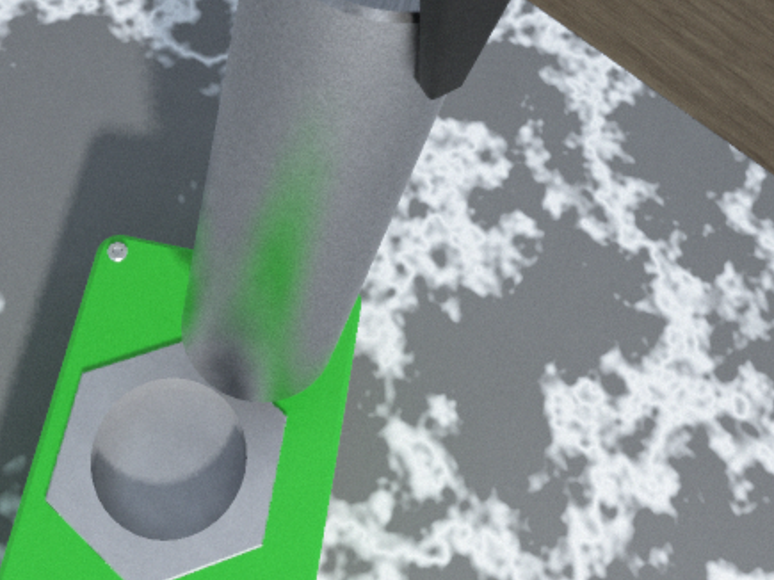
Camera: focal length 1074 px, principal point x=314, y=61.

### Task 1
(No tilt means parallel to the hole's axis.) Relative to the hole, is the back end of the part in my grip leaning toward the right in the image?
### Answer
Yes

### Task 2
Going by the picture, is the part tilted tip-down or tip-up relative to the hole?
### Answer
tip-down

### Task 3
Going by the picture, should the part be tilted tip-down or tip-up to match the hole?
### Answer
tip-up

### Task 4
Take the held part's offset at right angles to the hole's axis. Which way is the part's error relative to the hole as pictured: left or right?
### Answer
Right

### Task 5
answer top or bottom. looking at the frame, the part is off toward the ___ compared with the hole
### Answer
top

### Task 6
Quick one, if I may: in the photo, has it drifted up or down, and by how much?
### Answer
Up, 25.1 mm

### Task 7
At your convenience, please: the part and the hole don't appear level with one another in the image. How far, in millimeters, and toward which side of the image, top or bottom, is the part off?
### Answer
Toward the top, 25.1 mm
